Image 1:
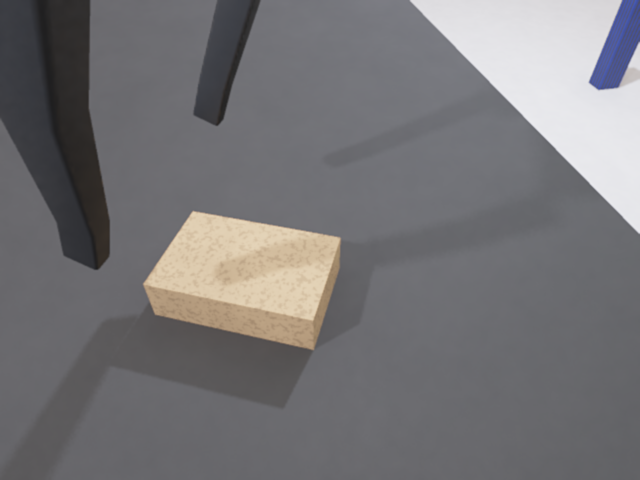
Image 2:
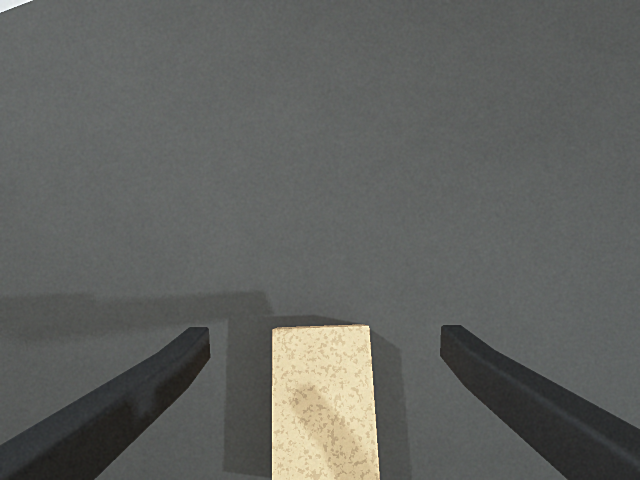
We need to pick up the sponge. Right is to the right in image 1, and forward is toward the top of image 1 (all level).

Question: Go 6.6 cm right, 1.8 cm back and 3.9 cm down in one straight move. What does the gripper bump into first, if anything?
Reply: Nothing
